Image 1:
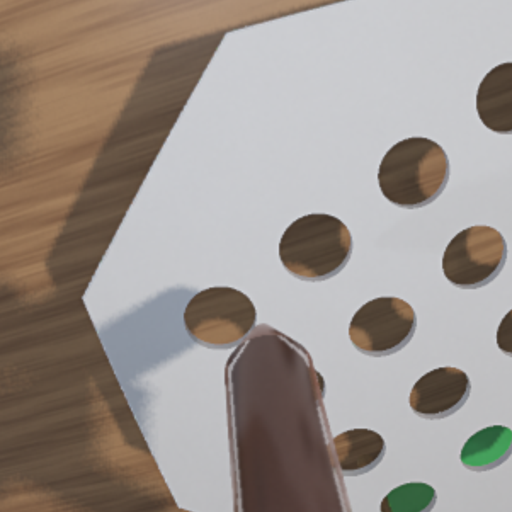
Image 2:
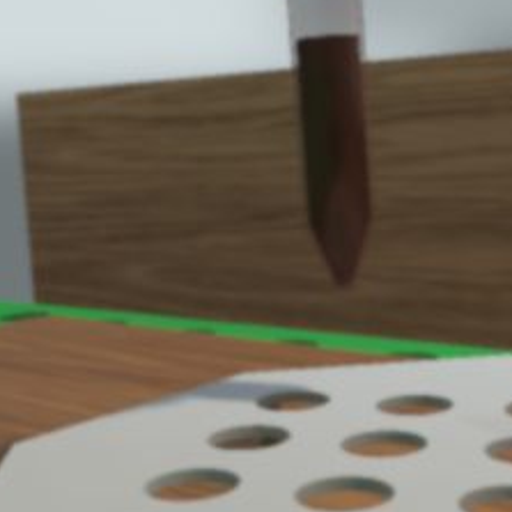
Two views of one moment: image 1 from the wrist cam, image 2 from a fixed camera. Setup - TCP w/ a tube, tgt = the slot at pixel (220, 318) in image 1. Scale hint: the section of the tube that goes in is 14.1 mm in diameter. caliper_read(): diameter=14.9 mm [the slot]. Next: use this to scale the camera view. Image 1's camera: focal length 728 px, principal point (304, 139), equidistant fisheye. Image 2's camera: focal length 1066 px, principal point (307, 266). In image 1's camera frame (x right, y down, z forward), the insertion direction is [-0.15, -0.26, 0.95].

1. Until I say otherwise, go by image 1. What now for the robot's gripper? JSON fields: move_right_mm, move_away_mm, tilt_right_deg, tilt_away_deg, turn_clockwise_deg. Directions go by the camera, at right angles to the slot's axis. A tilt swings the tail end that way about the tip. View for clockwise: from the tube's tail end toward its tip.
{"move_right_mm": -7.5, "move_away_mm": 8.5, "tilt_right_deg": 2, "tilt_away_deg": 0, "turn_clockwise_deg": 0}

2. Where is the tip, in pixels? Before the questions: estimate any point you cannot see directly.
(263, 332)

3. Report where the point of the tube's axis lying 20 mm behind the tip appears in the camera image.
(273, 400)

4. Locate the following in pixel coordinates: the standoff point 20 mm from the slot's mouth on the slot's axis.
(226, 372)

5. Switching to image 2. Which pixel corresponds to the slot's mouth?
(292, 400)

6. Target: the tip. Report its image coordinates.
(344, 288)

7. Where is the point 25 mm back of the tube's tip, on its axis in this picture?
(335, 159)

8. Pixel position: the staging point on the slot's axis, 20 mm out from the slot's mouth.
(287, 301)

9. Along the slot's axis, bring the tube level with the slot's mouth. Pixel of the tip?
(350, 398)

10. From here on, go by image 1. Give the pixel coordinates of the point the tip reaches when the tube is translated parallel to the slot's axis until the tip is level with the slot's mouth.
(251, 276)
